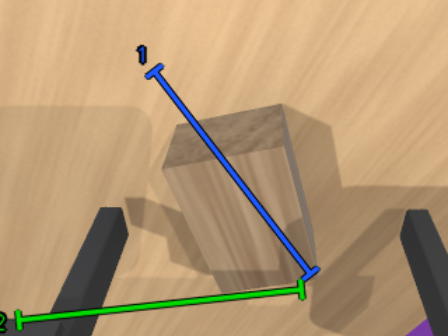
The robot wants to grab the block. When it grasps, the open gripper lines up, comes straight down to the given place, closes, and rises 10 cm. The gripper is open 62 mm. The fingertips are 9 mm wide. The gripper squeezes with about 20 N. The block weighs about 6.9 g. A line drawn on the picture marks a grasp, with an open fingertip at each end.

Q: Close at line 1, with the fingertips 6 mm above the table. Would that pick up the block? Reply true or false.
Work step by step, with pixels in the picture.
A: Open fingertips: [154, 71] and [310, 273]
Way in: clear.
The fingers overlap it by 8 mm from their tips.
Width at the pads: 38 mm
Once gripped, the pads press on it about 15° from head-on.
Weight: about 6.9 g
Center of mass: [249, 204], 1 mm horizontally from the middle of where it's gripped
The pads can hold that.
Answer: true
